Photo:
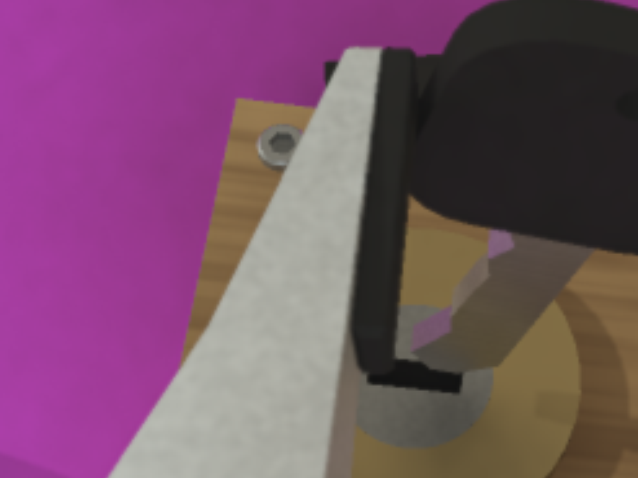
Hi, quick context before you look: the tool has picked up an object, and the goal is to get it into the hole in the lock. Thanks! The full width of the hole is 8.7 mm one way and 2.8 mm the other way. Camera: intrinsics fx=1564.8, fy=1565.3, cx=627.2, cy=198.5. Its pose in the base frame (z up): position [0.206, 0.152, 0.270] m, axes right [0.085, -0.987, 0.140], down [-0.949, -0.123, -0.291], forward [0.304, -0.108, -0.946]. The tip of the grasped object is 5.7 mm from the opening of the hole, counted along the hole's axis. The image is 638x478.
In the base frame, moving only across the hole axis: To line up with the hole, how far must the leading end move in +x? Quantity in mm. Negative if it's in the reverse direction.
0.5

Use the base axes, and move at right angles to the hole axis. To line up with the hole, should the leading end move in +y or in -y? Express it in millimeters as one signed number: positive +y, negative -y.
2.5

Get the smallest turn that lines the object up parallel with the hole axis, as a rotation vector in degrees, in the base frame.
[-12, 0, 3]

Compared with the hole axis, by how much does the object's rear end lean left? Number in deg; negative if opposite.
-12

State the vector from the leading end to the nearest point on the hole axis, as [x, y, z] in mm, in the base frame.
[0.5, 2.5, -0.1]

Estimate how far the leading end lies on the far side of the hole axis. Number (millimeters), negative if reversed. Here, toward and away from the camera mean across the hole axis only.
-0.5

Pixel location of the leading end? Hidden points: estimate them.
[444, 358]

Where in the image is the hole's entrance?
[415, 375]

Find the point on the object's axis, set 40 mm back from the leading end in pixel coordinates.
[601, 145]

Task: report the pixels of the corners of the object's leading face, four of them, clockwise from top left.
[432, 342], [459, 347], [457, 373], [430, 368]

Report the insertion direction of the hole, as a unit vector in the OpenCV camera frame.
[-0.15, 0.49, 0.86]

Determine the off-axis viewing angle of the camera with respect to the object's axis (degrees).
26°

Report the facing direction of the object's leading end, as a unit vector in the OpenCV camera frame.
[-0.36, 0.44, 0.82]

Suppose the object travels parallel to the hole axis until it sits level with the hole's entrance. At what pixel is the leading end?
[441, 382]
